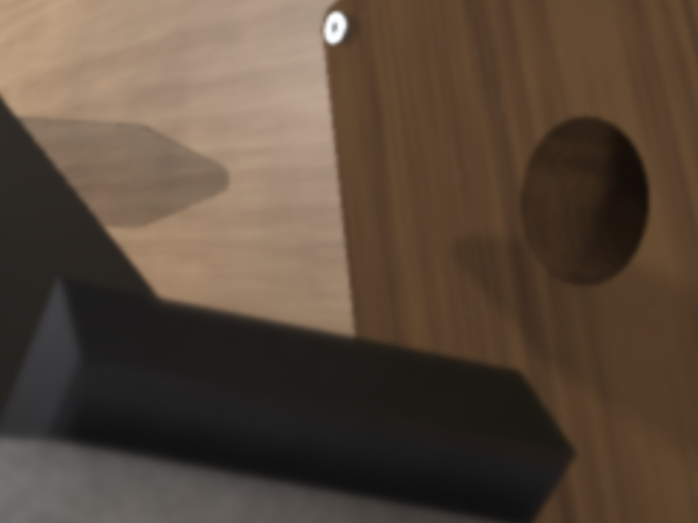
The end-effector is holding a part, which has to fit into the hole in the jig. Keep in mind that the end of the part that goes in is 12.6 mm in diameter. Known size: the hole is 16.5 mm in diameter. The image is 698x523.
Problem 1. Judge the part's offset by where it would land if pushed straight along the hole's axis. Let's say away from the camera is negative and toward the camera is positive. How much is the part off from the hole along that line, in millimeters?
-40.2 mm

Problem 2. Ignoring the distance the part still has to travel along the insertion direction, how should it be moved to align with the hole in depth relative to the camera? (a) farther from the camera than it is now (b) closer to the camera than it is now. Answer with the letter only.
b

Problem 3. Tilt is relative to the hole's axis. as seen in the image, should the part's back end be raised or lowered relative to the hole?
it should be raised.

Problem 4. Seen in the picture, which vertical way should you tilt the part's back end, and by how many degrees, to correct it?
Up, 6°

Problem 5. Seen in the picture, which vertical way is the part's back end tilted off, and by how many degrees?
Down, 6°

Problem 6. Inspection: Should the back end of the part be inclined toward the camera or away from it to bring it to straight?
The back end should be inclined 2° toward the camera.
